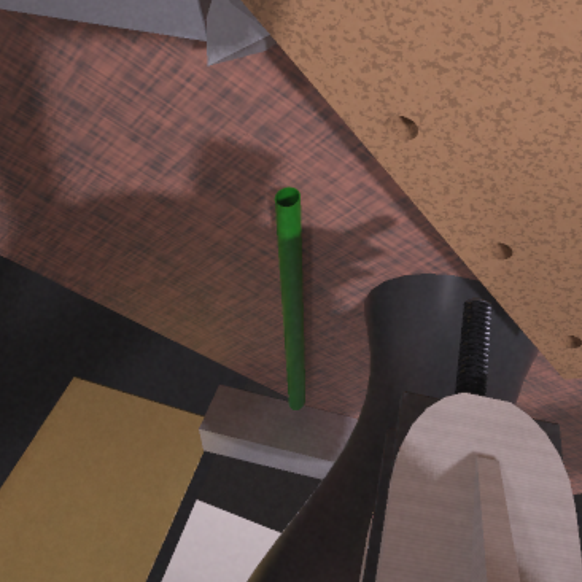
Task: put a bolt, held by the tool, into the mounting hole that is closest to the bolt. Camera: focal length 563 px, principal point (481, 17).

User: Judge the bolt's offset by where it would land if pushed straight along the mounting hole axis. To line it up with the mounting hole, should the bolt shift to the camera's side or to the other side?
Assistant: the camera's side

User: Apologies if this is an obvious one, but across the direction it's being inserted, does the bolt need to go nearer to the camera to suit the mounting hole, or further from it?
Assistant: nearer

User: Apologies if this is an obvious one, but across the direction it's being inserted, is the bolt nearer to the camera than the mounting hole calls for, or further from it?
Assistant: further

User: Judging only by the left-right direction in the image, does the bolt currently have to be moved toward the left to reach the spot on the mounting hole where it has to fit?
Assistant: No

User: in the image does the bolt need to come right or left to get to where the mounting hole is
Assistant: right

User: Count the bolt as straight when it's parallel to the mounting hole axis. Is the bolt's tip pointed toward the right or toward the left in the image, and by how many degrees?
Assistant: Toward the left, 3°

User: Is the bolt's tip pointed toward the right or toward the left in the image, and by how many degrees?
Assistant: Toward the left, 3°

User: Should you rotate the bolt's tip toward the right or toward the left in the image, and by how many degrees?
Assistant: Toward the right, 3°
